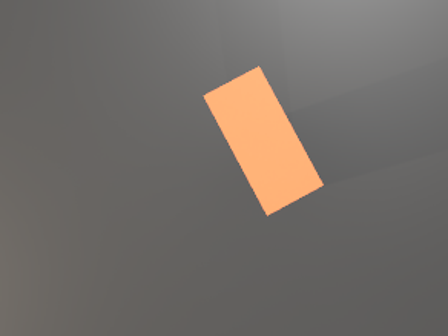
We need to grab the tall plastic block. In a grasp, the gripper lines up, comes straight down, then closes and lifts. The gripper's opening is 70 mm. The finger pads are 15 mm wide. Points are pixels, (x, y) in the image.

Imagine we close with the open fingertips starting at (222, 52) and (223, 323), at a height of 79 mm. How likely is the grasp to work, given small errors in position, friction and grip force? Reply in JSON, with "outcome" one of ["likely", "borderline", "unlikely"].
{"outcome": "borderline"}
